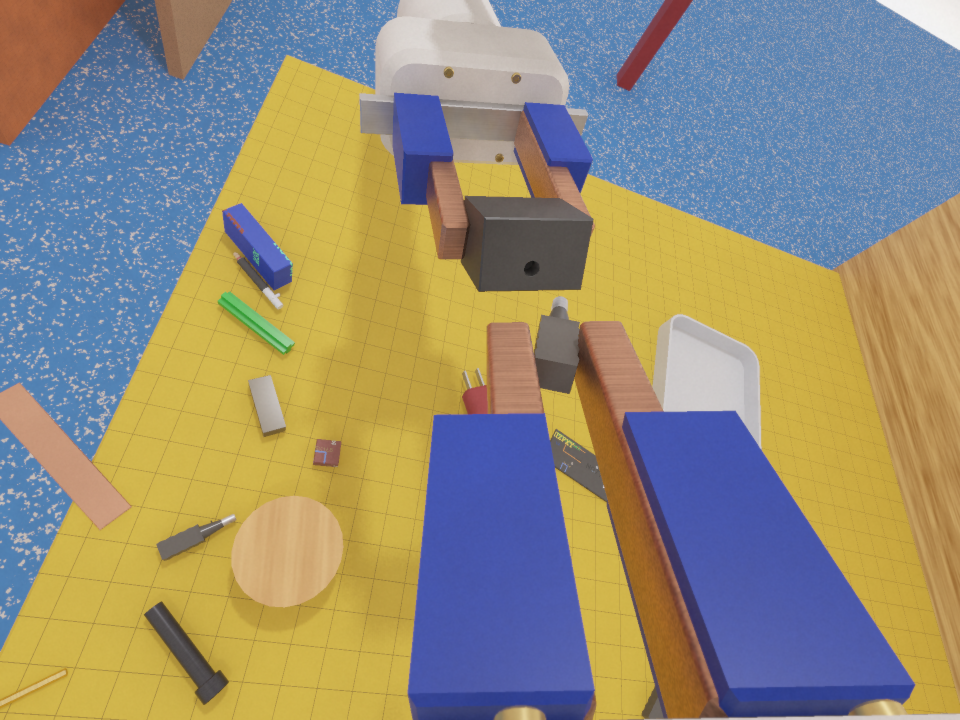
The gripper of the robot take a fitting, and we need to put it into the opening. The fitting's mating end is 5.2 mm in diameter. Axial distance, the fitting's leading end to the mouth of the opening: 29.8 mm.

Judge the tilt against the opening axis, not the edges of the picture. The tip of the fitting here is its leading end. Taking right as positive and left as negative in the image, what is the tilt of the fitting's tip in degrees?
23°

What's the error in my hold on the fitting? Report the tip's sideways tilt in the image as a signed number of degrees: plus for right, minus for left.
23°

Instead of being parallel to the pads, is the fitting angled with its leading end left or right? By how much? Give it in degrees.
Right, 11 degrees

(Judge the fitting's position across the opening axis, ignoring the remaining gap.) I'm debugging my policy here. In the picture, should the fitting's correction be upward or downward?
Upward

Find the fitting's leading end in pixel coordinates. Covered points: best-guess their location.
[560, 303]

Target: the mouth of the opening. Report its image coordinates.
[531, 268]

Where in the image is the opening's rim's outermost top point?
[532, 261]

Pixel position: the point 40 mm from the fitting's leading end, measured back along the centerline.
[553, 365]

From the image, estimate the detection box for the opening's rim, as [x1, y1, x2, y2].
[524, 261, 539, 276]

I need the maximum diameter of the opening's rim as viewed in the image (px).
16 px

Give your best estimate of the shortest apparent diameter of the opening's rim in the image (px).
14 px

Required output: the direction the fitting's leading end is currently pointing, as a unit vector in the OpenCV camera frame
[0.17, -0.51, 0.84]

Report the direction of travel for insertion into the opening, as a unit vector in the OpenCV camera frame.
[-0.23, -0.49, 0.84]

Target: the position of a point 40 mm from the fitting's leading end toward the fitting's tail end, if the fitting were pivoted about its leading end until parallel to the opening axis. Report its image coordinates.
[615, 363]

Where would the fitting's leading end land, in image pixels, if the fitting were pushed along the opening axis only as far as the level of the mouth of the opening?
[531, 271]

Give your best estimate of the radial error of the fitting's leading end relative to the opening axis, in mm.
1.1 mm
